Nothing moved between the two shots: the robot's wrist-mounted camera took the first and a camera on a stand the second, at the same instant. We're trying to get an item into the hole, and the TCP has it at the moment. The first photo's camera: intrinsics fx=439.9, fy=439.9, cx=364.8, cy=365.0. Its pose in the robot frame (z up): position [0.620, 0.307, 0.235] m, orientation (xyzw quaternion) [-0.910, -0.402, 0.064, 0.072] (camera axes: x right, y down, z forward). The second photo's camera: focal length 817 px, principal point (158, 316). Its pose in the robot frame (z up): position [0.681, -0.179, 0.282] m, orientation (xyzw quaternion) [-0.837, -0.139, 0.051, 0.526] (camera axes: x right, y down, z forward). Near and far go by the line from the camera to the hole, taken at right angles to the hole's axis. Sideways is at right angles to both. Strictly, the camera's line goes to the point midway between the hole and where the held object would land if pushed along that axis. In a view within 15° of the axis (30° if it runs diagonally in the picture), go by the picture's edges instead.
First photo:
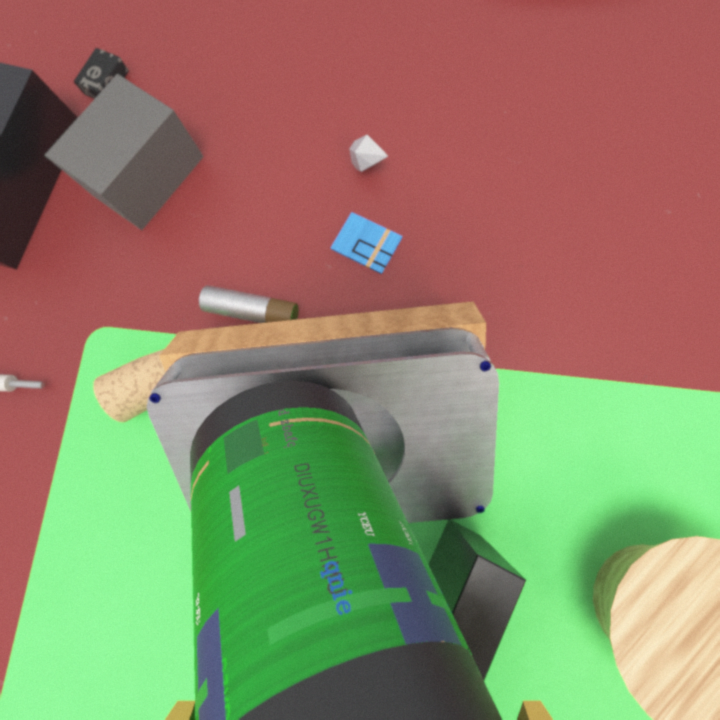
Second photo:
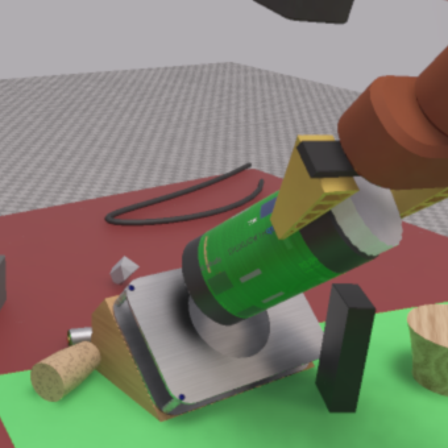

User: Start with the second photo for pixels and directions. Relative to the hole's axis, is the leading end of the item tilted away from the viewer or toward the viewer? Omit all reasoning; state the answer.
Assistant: toward
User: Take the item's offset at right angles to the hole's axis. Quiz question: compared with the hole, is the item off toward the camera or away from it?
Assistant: Toward it
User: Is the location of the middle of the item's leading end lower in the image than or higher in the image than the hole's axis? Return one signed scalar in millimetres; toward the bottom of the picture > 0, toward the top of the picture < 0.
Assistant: -22
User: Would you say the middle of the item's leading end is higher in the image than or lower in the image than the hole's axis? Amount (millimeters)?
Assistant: higher, 22 mm
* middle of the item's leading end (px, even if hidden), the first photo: (278, 445)
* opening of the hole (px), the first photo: (330, 451)
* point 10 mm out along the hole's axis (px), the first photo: (329, 468)
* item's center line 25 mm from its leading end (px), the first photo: (292, 500)
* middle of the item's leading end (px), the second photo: (212, 283)
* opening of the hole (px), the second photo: (230, 314)
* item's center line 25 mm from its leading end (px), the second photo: (242, 267)
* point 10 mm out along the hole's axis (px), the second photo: (238, 308)
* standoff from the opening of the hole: 16 mm
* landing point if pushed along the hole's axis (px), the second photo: (199, 294)
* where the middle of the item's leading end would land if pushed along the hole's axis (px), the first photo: (285, 418)
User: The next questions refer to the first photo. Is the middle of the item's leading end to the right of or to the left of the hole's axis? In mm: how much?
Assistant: left, 20 mm
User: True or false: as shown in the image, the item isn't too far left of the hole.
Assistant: False
